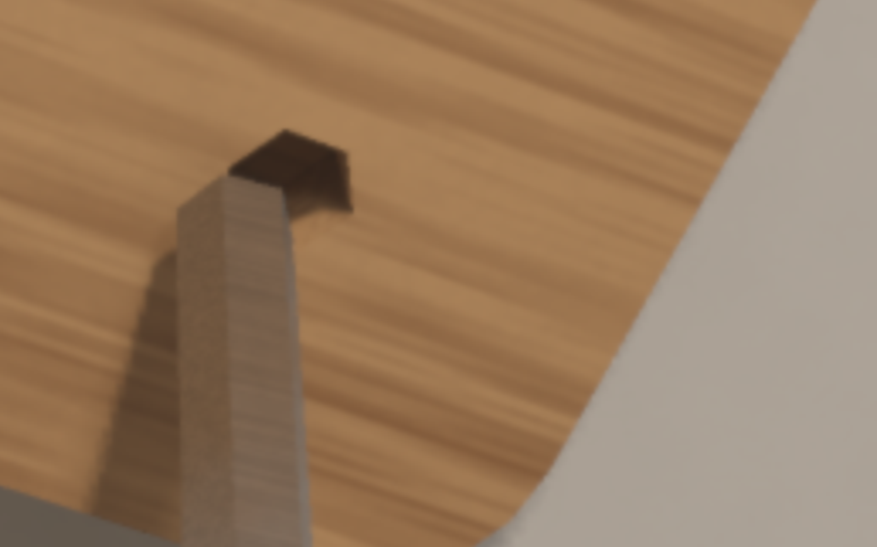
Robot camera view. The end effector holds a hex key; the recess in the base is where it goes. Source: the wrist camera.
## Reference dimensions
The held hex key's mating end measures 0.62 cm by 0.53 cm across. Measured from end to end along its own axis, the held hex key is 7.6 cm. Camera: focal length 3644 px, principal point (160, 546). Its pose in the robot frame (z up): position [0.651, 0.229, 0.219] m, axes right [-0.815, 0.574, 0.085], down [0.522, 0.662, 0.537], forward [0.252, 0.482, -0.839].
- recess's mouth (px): (290, 190)
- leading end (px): (234, 220)
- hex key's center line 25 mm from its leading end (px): (247, 537)
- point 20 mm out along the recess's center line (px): (341, 389)
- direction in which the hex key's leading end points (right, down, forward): [-0.01, -0.64, 0.77]
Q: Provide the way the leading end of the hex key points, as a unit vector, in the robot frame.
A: [-0.13, -0.05, -0.99]
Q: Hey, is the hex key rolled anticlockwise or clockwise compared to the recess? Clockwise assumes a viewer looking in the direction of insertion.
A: anticlockwise
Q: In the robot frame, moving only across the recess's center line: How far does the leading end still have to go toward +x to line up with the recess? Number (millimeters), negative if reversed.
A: -2.8
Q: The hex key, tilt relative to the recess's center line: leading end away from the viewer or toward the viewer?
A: toward
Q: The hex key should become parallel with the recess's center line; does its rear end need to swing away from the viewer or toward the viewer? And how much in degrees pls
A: toward, 5.8°
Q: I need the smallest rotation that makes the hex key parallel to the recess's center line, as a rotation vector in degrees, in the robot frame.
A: [3, -8, 0]
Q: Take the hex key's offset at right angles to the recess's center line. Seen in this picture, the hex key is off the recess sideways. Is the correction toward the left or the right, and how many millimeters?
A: Toward the right, 3.1 mm
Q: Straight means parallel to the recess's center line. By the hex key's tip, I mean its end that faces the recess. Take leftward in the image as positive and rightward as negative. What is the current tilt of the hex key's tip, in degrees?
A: -5.8°
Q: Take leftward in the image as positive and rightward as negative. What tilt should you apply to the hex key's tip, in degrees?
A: 5.8°
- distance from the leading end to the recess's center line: 3.1 mm
